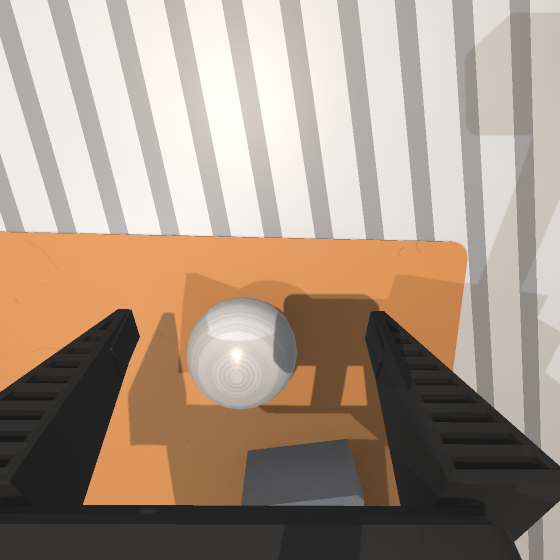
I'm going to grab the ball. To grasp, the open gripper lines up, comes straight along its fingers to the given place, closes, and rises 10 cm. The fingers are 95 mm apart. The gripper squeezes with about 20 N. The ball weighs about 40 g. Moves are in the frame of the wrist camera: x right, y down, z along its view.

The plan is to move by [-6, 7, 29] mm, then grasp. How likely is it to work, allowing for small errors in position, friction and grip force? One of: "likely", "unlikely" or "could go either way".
likely

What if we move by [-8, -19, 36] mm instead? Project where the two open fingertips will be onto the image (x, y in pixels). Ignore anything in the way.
[148, 278] and [335, 279]
